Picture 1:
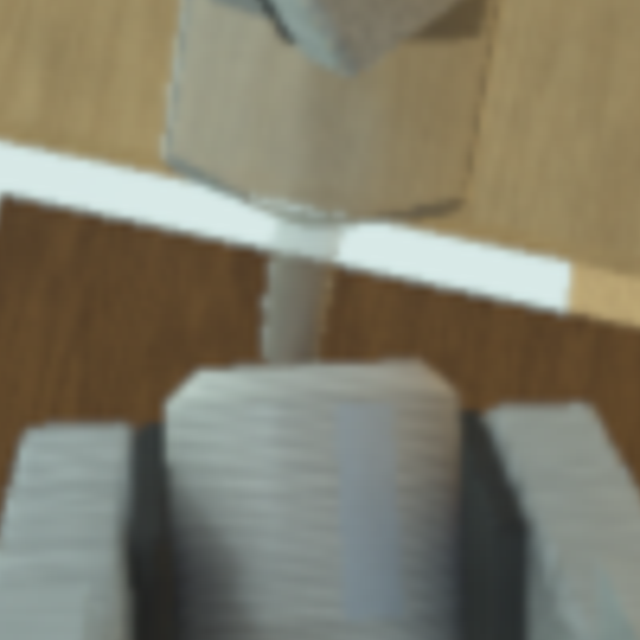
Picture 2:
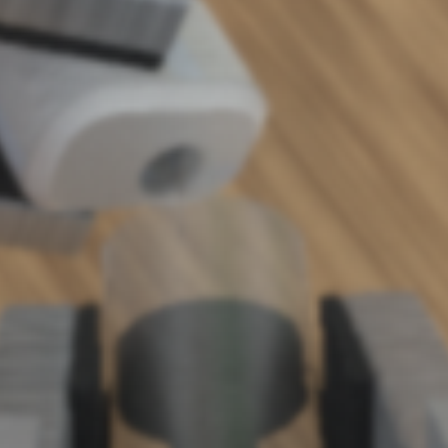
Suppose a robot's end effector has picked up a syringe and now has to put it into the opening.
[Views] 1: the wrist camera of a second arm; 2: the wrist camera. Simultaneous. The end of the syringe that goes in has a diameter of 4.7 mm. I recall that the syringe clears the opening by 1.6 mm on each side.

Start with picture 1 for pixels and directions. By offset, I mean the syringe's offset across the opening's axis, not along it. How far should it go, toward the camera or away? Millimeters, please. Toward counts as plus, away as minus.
+1.5 mm
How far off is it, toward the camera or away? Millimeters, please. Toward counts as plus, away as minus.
-1.5 mm
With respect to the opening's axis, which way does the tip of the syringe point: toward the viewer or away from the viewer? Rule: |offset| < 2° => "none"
away
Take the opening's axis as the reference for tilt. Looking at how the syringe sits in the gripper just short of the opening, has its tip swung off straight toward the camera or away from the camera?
Its tip has swung 19° away from the camera.
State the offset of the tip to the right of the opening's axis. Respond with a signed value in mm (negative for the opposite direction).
-3.2
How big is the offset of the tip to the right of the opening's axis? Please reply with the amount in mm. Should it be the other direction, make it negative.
-3.2
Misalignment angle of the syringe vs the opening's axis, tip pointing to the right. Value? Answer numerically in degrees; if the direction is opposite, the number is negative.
-11
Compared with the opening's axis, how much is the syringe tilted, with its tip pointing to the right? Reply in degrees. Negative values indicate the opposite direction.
-11
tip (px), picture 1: (288, 359)
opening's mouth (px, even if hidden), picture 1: (334, 369)
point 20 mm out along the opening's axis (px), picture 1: (322, 79)
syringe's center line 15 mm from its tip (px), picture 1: (320, 150)
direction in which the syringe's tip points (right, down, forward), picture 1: [-0.15, 0.94, 0.31]
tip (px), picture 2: (197, 156)
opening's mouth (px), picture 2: (171, 171)
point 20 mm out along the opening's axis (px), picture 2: (251, 308)
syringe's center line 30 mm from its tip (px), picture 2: (211, 396)
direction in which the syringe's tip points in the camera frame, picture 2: [-0.04, -0.82, 0.57]
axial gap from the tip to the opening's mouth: 0.9 mm
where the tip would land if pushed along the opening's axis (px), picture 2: (194, 150)
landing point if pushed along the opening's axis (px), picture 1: (289, 372)
